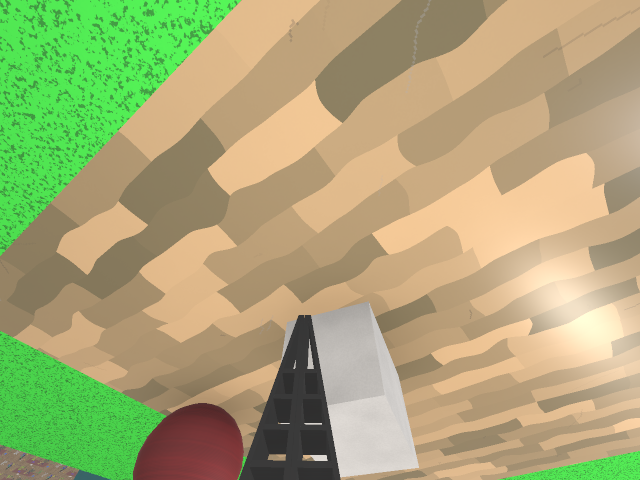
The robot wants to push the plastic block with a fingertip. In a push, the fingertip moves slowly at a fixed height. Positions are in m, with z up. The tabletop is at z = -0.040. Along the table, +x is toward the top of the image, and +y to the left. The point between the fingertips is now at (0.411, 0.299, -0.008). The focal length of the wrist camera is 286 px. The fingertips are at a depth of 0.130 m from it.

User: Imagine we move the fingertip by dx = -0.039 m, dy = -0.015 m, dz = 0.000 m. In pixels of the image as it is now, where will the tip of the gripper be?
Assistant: (336, 374)

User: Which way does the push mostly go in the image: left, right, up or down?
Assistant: down

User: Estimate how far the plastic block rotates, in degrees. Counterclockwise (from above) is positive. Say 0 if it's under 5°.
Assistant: 0
